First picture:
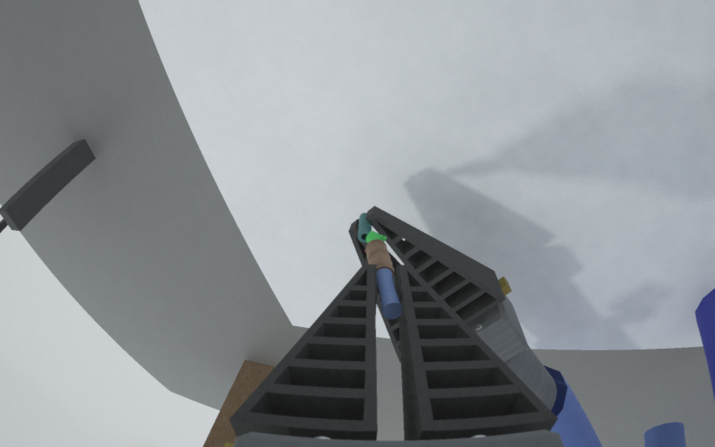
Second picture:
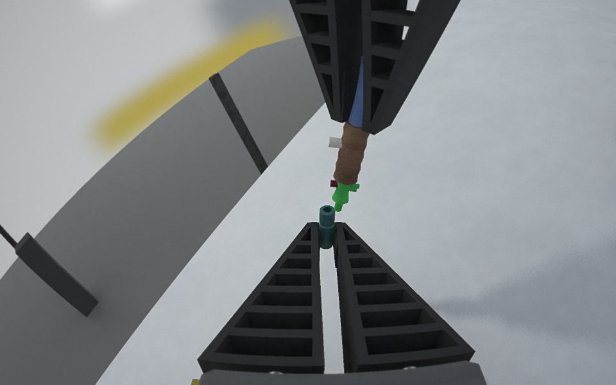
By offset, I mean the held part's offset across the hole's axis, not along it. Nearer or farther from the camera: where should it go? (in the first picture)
farther
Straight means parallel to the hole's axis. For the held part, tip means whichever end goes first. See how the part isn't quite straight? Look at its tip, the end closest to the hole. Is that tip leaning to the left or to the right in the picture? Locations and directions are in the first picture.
Left
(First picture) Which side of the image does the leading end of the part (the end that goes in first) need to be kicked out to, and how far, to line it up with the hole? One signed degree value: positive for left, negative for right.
-6°
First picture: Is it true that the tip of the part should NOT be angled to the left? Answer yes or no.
yes
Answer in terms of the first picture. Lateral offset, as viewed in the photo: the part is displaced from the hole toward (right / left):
Right
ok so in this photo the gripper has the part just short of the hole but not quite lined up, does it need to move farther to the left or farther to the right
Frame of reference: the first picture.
farther to the left
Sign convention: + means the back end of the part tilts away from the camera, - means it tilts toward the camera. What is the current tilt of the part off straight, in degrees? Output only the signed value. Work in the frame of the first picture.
-4
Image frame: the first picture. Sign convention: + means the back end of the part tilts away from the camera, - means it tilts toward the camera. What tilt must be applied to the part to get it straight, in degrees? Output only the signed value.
+4
